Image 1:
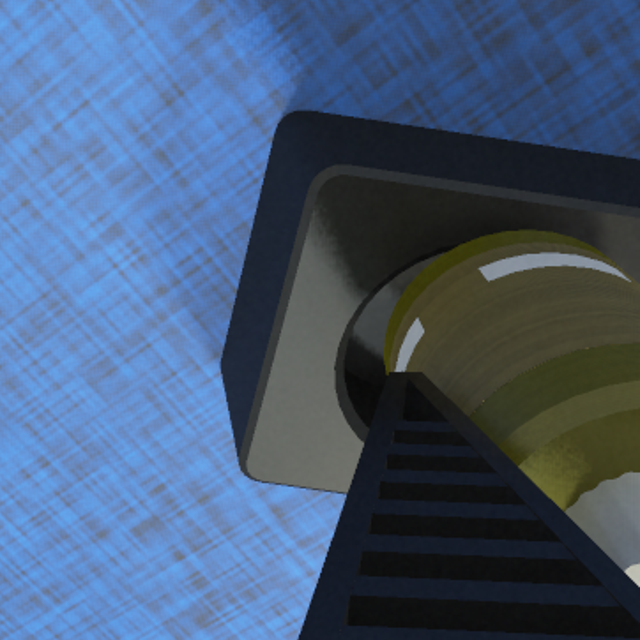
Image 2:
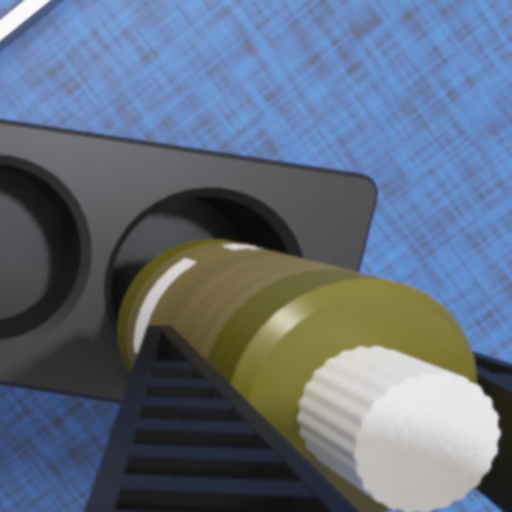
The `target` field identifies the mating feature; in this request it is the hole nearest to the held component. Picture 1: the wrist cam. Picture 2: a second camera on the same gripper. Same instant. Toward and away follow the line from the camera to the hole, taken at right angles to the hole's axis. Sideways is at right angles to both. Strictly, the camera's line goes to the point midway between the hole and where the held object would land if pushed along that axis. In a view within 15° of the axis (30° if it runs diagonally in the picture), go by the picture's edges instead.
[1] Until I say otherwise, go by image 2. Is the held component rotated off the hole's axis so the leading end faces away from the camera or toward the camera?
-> Toward
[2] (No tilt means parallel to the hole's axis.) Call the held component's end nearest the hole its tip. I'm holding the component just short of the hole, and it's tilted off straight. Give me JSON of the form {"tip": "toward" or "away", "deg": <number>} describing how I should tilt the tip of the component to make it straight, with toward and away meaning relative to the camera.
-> {"tip": "away", "deg": 5.5}
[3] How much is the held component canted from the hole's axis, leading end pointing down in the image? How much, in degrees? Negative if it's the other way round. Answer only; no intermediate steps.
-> -0.1
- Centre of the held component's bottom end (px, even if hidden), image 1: (505, 339)
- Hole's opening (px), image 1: (471, 364)
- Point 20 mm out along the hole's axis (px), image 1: (517, 430)
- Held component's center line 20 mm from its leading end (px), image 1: (547, 400)
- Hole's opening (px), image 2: (204, 287)
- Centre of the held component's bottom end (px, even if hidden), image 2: (199, 323)
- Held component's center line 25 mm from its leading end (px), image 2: (261, 356)
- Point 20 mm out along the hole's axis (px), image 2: (242, 302)
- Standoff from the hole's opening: 0.49 cm
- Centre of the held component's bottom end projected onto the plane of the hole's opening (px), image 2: (191, 319)
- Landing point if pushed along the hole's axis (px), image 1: (494, 325)
